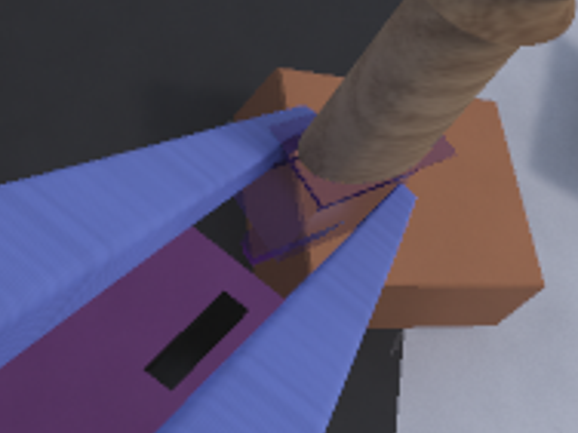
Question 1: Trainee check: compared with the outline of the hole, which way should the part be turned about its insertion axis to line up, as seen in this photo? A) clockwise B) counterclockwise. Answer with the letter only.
B
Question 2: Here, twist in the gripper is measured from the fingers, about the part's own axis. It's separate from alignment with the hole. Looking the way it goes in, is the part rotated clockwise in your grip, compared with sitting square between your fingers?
Yes
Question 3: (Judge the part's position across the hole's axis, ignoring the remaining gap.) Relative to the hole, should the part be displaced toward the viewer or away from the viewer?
Toward the viewer
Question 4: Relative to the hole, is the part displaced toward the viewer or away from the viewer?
Away from the viewer
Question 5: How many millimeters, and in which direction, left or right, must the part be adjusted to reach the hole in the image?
1.1 mm, left
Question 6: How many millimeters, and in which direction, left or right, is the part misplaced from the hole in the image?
1.1 mm, right
